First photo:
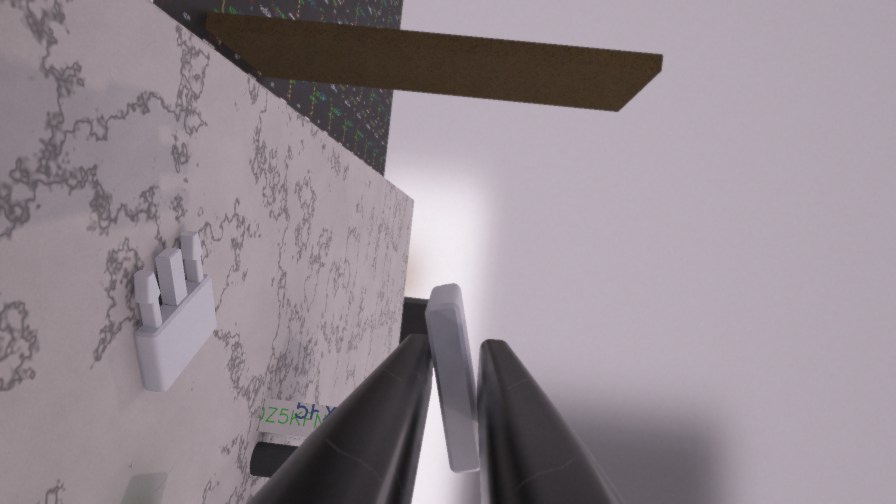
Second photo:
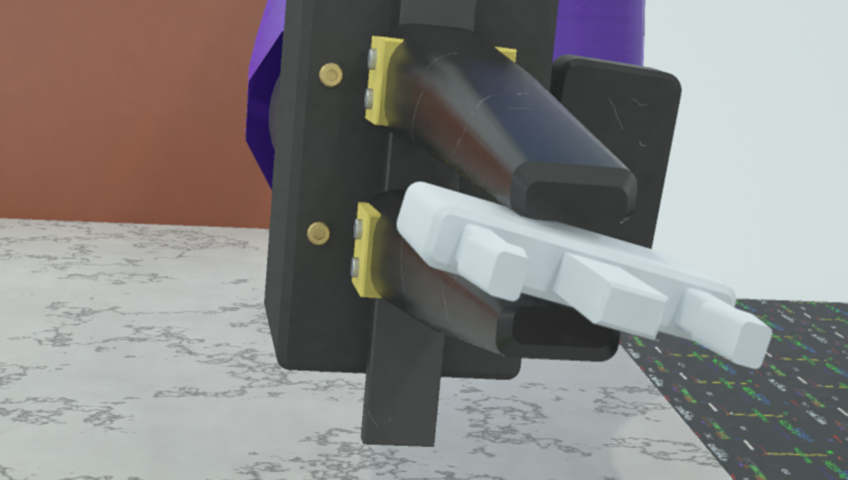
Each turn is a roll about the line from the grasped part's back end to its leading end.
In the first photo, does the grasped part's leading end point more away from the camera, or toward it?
Away
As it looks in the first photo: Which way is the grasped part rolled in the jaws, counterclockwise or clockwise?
Counterclockwise
